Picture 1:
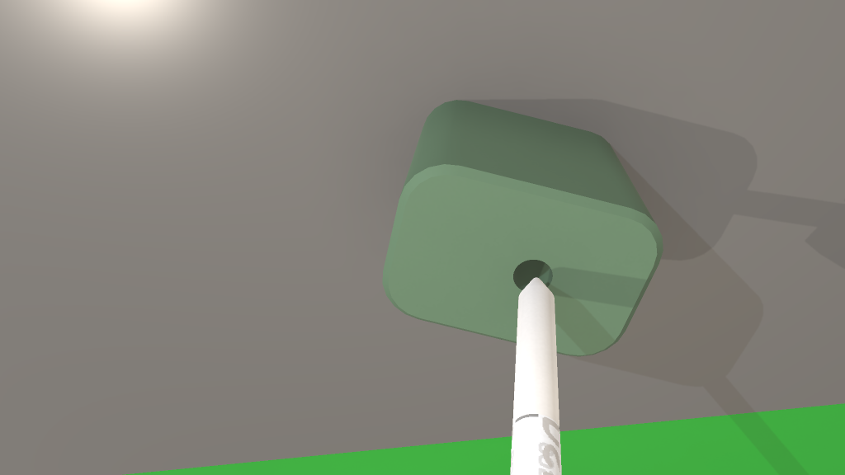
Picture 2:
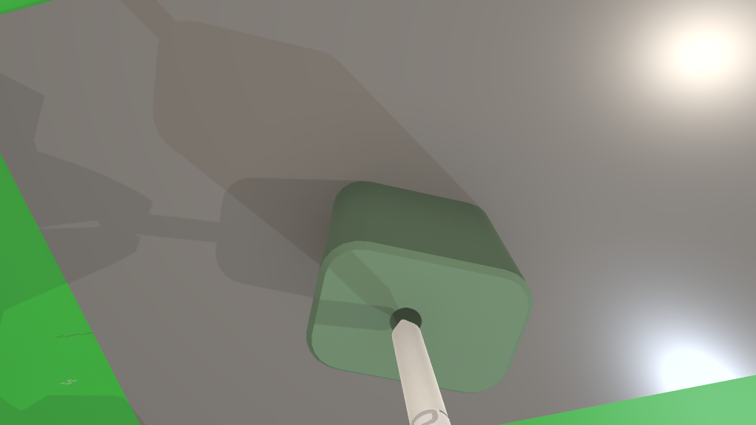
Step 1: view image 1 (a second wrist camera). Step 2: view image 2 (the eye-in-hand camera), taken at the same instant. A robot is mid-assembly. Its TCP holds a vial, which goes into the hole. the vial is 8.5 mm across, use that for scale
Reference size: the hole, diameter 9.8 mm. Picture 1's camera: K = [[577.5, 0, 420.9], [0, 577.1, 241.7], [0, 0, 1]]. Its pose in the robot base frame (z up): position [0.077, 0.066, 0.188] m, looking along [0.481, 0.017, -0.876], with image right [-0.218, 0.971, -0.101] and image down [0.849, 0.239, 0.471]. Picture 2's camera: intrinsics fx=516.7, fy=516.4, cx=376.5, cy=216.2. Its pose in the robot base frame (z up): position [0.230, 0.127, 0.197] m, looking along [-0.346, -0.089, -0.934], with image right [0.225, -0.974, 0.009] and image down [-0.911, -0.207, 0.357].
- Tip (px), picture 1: (536, 281)
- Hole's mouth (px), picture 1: (532, 276)
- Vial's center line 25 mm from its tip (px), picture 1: (536, 349)
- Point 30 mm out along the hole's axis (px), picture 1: (542, 352)
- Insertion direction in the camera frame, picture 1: [0.10, -0.47, 0.88]
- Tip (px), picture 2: (403, 322)
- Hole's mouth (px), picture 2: (405, 321)
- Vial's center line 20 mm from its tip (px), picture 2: (412, 358)
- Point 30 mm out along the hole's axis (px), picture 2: (412, 387)
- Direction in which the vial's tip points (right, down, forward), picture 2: [-0.08, -0.28, 0.96]
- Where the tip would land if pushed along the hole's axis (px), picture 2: (402, 320)
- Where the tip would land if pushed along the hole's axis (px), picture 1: (536, 278)
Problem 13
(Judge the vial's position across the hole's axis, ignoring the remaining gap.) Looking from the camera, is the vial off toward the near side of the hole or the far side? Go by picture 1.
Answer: Far side
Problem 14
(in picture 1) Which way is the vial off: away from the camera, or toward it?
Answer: away
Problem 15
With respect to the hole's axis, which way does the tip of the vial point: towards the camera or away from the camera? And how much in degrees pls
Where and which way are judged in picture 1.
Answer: 3.7° towards
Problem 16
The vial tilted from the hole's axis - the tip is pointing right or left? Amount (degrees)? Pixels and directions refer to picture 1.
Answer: 4.7° right
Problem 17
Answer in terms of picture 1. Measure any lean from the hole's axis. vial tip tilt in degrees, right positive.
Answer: 4.7
